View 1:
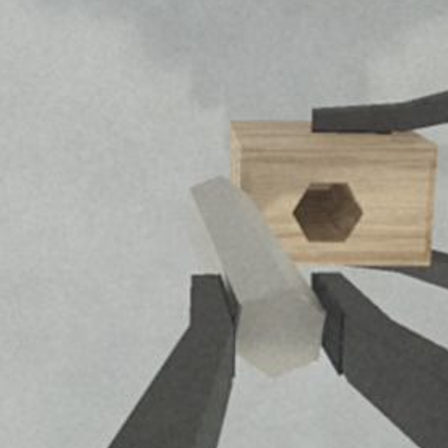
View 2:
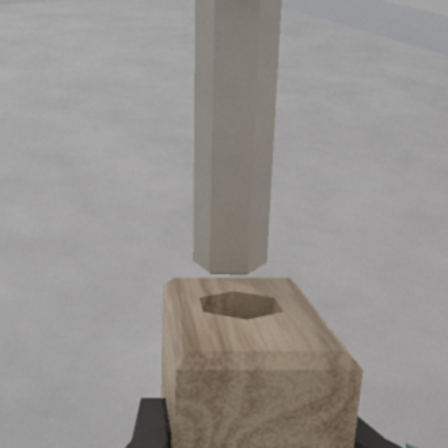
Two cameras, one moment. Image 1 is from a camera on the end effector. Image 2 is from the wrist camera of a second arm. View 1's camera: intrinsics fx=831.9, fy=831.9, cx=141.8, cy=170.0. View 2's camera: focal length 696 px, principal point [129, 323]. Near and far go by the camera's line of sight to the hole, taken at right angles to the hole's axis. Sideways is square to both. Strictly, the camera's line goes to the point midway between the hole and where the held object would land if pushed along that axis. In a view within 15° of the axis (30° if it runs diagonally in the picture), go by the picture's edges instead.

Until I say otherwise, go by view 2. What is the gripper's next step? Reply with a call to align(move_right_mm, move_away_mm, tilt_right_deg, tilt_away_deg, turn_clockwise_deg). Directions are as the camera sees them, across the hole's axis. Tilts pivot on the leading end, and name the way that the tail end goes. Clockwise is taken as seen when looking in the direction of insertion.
align(2.7, -27.7, 1, 6, 21)
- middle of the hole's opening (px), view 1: [327, 213]
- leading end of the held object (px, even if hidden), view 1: [215, 207]
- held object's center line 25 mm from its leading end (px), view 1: [232, 240]
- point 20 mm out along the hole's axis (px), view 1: [343, 236]
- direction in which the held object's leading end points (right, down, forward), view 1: [-0.06, -0.24, 0.97]
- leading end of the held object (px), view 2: [229, 263]
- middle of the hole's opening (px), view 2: [240, 304]
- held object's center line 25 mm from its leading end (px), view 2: [233, 157]
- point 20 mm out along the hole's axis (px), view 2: [245, 204]
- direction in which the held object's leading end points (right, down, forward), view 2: [0.03, 0.90, 0.44]
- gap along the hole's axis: 1 mm
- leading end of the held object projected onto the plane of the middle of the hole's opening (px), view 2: [229, 267]
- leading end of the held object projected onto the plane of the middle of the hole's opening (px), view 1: [215, 206]

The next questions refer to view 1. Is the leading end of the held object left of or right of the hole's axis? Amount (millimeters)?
25 mm left

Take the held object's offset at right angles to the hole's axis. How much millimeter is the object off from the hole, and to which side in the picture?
25 mm to the left
